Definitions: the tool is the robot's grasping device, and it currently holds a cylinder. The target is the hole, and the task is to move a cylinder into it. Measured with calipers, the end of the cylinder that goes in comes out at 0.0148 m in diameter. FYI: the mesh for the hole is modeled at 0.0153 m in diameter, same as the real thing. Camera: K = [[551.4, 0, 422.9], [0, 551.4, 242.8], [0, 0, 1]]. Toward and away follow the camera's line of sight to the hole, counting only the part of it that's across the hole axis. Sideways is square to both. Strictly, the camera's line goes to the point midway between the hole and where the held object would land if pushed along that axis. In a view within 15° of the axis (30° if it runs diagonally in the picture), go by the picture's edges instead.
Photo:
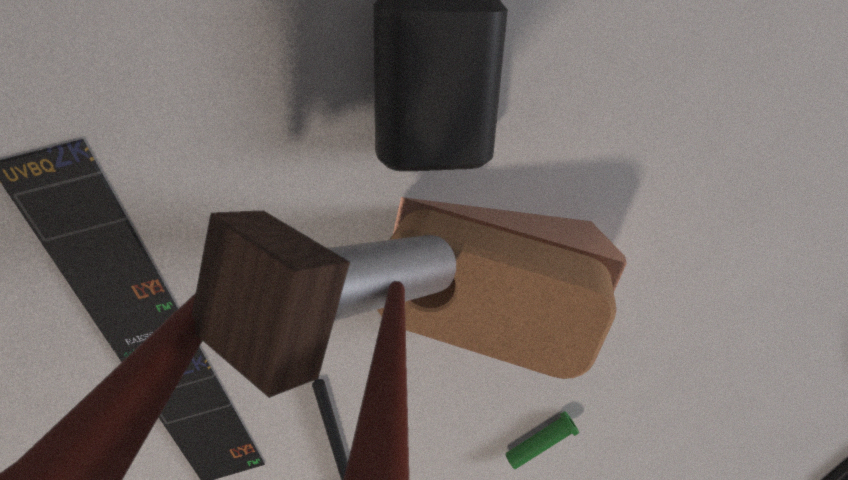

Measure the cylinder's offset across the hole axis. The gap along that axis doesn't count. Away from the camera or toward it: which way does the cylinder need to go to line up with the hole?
away

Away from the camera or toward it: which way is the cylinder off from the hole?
toward

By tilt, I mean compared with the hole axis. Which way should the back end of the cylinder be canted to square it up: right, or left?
It should be canted right.

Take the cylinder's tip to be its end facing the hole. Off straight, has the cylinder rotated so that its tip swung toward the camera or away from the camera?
Away from the camera

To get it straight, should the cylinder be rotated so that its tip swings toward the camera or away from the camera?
Toward the camera

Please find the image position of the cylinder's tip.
(431, 263)

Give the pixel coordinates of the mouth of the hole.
(426, 285)

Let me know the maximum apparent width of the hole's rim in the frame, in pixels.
57

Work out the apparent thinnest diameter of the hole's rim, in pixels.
49

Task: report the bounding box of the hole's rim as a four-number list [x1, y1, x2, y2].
[399, 259, 454, 309]

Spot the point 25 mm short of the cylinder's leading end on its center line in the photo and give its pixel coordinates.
(367, 276)

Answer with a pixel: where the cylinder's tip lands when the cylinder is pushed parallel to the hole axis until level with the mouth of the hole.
(434, 257)
